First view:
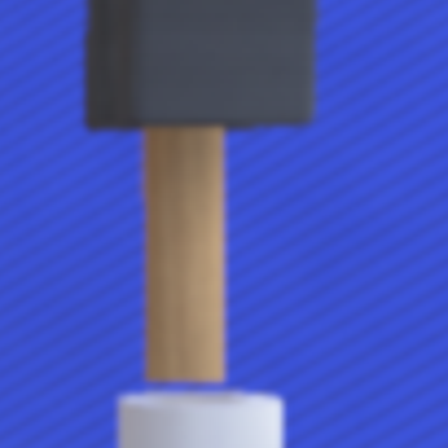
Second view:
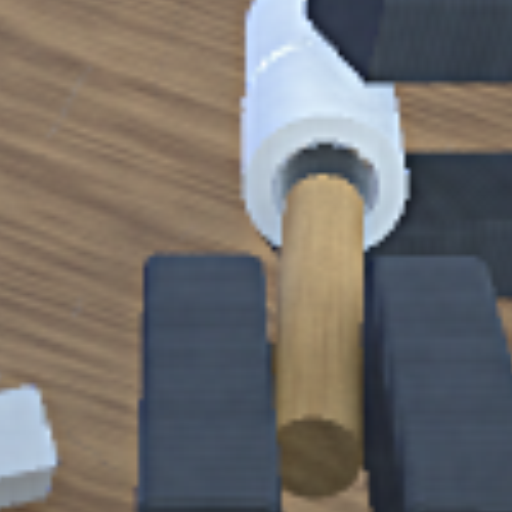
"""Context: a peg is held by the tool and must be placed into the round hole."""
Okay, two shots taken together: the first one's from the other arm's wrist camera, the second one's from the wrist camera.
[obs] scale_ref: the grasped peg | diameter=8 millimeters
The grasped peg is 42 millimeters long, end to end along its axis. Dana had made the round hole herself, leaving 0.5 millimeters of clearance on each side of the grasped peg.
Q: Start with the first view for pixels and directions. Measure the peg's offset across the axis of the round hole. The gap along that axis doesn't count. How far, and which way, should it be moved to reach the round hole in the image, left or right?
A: 1 mm right

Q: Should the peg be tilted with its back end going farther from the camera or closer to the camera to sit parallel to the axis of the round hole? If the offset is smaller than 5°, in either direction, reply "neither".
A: neither

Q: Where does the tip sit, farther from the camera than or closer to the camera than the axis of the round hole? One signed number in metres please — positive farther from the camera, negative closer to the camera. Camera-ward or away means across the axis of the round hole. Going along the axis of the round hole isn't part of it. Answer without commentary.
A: 0.000

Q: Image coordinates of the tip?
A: (184, 380)

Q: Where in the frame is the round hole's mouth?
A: (199, 399)

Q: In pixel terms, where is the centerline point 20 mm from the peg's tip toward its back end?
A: (183, 180)

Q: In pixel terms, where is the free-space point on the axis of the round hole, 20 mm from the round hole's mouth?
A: (200, 199)

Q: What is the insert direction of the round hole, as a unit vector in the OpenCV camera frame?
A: [0.00, 1.00, 0.09]

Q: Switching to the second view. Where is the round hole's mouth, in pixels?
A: (325, 188)

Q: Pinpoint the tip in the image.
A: (323, 210)

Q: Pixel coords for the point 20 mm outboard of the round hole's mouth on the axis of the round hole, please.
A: (331, 291)

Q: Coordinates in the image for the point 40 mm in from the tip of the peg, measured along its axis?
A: (313, 445)

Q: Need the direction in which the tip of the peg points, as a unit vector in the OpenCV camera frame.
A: [0.11, -0.47, 0.87]

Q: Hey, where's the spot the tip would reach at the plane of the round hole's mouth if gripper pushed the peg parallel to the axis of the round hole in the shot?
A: (323, 201)

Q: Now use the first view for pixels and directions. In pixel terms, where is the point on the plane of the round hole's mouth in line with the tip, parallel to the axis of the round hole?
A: (184, 399)
